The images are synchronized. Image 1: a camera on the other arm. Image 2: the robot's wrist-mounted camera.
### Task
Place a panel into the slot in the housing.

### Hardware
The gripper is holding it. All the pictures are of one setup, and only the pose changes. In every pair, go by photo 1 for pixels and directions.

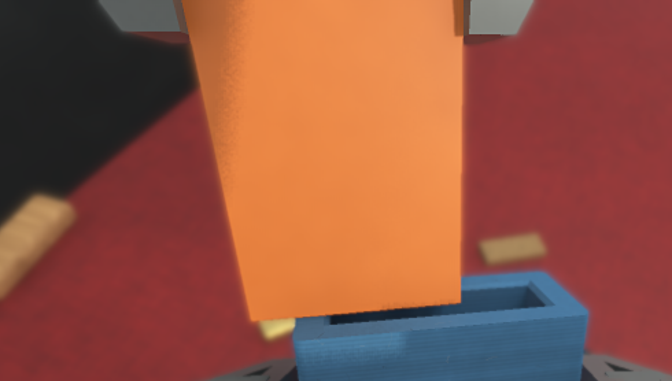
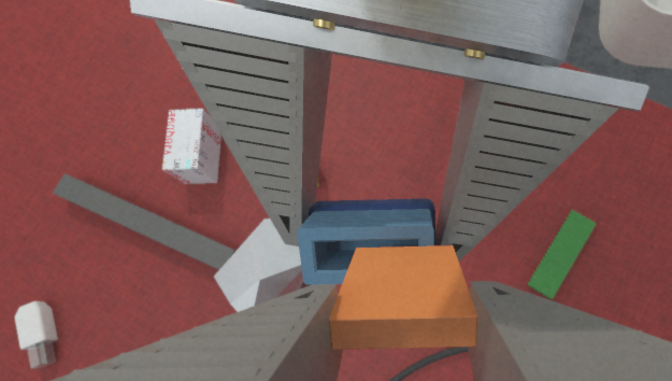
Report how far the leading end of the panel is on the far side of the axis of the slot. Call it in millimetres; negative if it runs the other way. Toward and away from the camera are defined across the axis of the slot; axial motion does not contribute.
0
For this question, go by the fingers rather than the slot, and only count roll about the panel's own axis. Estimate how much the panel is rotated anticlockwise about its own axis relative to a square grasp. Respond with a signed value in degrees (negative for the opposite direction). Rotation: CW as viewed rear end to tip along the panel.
0
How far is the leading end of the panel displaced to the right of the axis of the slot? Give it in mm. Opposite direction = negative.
-10
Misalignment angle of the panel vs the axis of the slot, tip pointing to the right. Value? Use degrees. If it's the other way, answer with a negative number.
0
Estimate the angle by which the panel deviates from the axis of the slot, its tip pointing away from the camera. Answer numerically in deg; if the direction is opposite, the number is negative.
2
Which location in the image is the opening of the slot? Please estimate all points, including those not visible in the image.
[437, 300]

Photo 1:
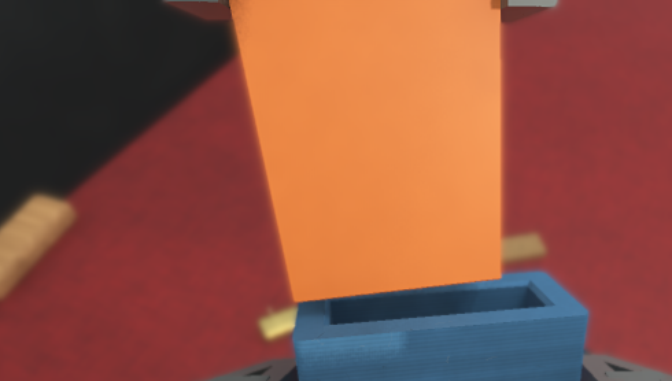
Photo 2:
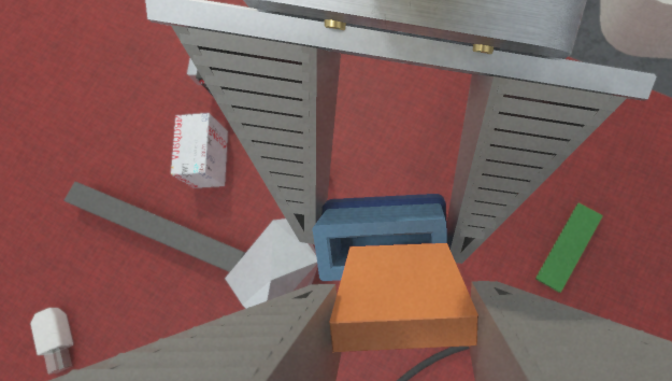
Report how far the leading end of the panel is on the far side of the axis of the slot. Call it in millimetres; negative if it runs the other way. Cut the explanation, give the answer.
0
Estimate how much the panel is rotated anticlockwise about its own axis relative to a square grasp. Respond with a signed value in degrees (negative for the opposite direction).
0
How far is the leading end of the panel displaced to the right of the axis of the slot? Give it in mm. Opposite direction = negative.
-5
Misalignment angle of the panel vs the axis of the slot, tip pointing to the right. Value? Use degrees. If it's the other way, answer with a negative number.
3
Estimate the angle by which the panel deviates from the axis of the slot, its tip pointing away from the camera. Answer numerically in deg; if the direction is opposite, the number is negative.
1
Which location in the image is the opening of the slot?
[437, 300]
